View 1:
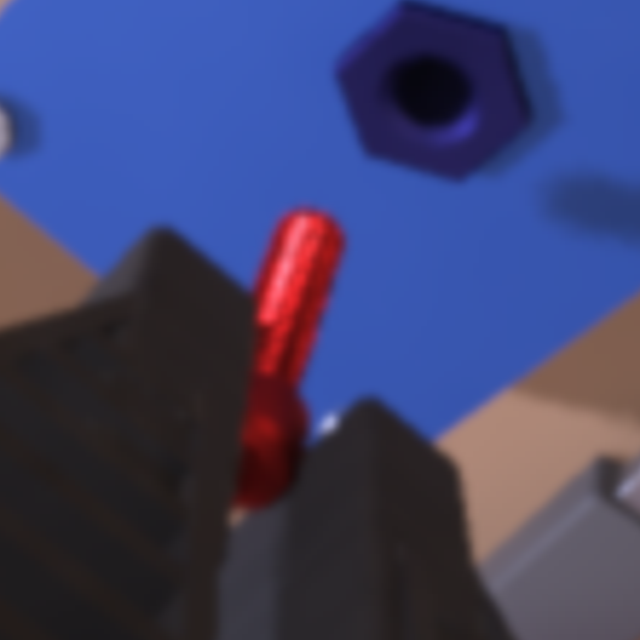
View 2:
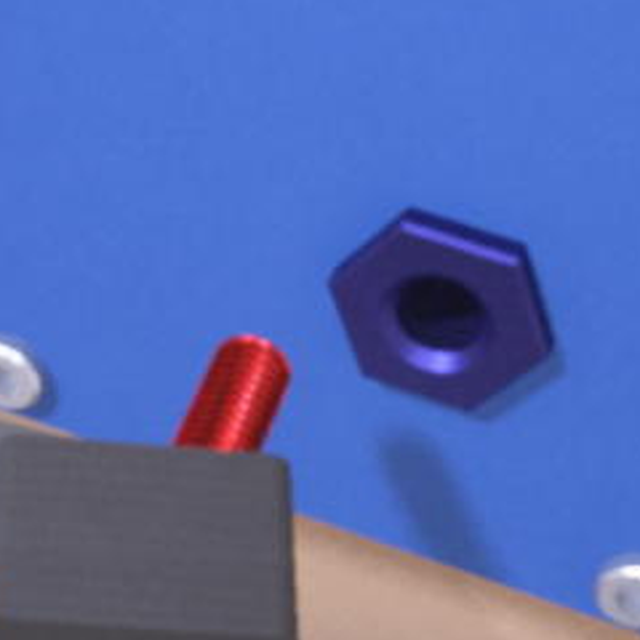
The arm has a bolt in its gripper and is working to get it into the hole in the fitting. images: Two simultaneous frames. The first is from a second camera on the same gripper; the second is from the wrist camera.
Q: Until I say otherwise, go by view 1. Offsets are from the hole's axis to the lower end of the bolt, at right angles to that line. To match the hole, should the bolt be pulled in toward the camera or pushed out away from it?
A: Pulled in
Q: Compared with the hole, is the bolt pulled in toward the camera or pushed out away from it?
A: Pushed out
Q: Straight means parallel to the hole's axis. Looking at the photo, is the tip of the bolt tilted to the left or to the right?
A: To the left.
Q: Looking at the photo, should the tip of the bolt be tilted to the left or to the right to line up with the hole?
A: To the right.
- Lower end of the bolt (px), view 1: [310, 236]
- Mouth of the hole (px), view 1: [430, 99]
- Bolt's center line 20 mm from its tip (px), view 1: [256, 389]
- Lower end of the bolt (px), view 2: [253, 365]
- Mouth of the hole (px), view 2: [435, 323]
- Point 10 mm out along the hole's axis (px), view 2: [399, 407]
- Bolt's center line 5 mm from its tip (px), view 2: [232, 412]
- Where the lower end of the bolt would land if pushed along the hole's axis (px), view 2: [302, 271]
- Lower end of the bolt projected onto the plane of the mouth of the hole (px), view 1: [343, 166]
